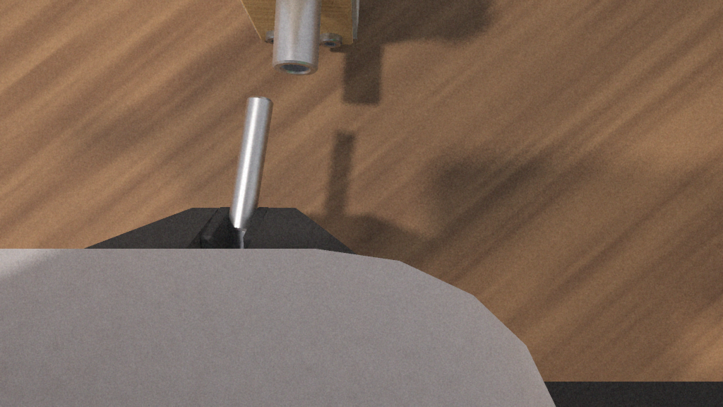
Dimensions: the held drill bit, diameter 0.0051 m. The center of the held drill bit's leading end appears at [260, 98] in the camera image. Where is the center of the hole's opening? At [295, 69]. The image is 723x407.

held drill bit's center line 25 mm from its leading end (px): [240, 226]
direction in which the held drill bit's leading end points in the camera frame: [0.14, -0.99, 0.06]
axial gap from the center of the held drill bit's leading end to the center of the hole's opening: 7.6 mm
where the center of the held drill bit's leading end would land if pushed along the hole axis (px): [263, 59]
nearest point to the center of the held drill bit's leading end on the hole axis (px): [292, 106]
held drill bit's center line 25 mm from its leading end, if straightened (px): [252, 227]
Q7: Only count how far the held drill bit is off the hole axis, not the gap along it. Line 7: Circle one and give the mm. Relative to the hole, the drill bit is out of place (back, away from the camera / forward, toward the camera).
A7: Forward, toward the camera, 4.1 mm
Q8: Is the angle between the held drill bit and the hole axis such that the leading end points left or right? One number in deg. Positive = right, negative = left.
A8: 5
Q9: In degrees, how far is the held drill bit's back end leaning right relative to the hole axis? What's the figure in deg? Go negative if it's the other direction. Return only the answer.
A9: -5
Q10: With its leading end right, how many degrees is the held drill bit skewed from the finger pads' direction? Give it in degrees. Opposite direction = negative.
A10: 8
